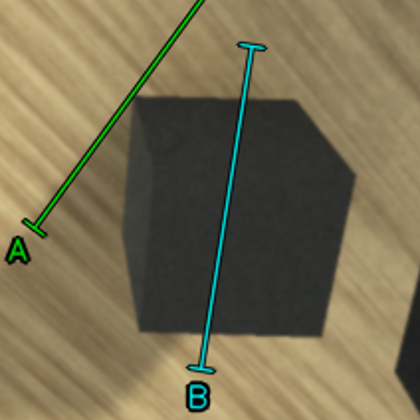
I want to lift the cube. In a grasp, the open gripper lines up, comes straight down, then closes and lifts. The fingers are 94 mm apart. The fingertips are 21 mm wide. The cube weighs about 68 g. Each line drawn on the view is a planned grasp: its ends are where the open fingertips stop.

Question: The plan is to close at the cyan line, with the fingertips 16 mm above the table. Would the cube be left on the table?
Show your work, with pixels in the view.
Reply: Open fingertips: (201, 369) and (251, 46)
Way in: clear.
The fingers overlap it by 26 mm from their tips.
Width at the pads: 42 mm
Once gripped, the pads press on it head-on.
Weight: about 68 g
Center of mass: (222, 209), 3 mm horizontally from the middle of where it's gripped
The pads can hold that.
Answer: No
